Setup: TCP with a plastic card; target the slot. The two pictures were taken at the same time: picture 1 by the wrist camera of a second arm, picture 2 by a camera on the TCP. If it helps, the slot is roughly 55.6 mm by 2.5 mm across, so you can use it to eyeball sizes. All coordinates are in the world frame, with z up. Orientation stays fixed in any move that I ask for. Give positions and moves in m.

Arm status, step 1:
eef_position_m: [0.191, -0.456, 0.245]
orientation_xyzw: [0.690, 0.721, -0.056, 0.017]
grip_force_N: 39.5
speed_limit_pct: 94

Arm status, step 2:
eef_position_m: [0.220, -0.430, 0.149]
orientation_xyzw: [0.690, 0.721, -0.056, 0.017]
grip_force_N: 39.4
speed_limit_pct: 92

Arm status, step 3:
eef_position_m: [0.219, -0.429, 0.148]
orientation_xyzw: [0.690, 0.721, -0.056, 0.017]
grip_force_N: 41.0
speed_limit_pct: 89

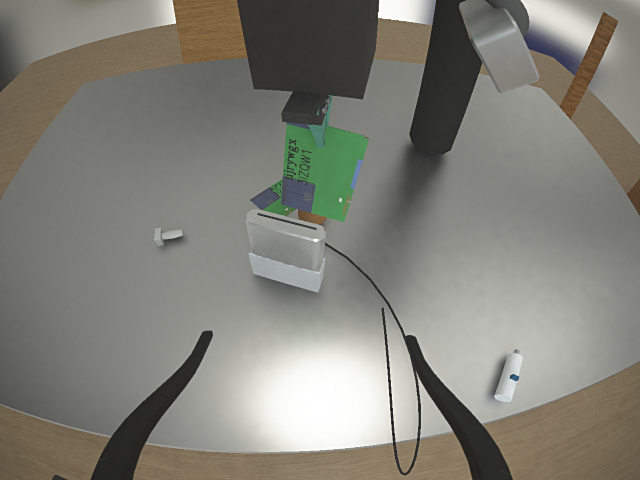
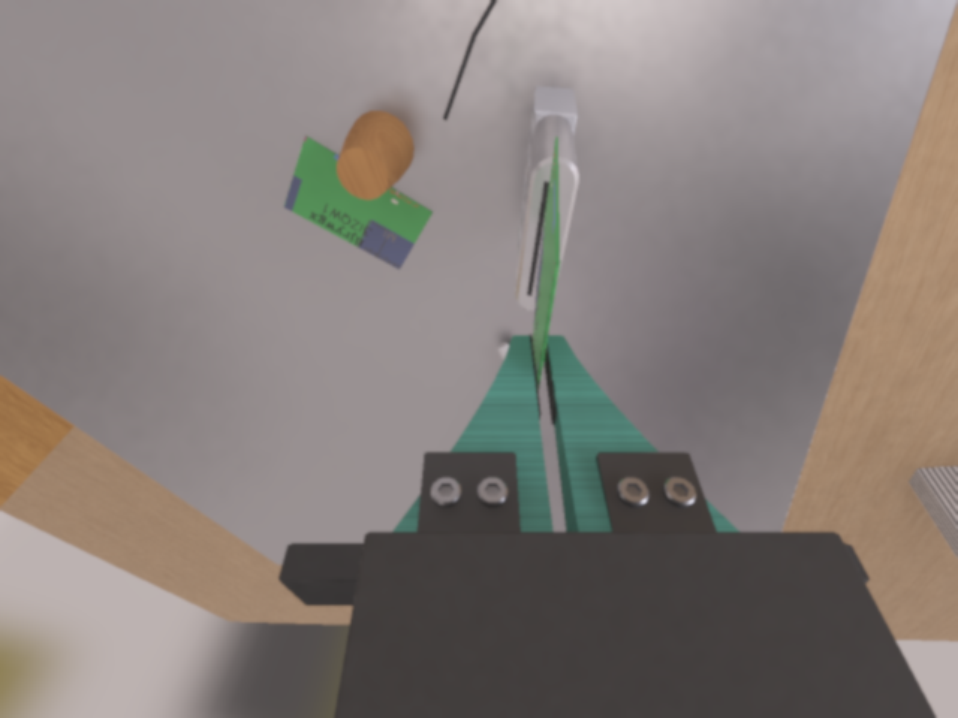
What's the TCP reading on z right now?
0.148
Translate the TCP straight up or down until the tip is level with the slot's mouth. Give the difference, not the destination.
[0.000, 0.000, -0.020]
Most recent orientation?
[0.690, 0.721, -0.056, 0.017]
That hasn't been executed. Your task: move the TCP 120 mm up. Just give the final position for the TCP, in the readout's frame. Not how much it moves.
[0.219, -0.429, 0.268]
